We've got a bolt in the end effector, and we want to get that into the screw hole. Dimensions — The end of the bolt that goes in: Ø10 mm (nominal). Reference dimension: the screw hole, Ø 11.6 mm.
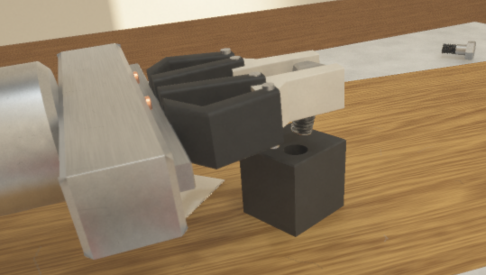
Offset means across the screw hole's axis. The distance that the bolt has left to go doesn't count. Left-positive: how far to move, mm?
3 mm

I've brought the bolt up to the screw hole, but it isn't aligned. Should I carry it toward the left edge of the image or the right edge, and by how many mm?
The left edge, 3 mm

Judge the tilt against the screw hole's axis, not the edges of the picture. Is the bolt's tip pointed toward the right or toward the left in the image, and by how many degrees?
Toward the left, 11°

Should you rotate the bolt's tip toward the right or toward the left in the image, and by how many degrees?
Toward the right, 11°
